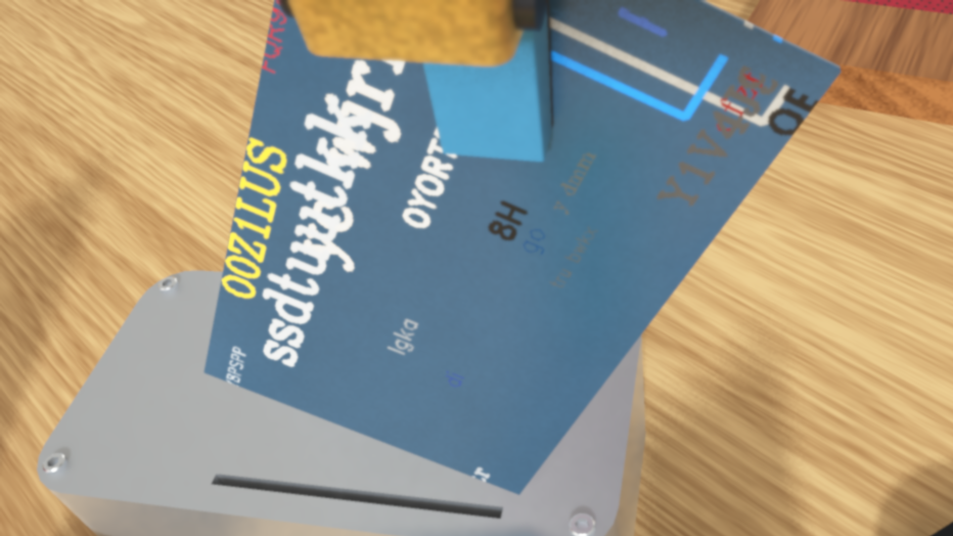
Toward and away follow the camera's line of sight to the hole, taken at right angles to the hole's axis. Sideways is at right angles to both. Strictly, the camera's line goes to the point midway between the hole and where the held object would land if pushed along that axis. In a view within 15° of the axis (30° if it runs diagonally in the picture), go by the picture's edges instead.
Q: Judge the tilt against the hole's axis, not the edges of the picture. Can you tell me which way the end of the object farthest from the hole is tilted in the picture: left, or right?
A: Right
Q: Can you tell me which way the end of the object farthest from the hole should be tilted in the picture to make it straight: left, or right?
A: Left
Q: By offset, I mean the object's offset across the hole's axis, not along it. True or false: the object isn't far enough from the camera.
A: True
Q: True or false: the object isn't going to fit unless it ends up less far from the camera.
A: False
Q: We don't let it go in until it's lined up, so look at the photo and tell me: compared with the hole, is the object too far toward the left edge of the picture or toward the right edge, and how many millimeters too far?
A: Toward the right edge, 7 mm
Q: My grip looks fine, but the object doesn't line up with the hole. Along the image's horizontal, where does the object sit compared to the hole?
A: To the right of it.
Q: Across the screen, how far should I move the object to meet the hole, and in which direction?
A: 7 mm to the left
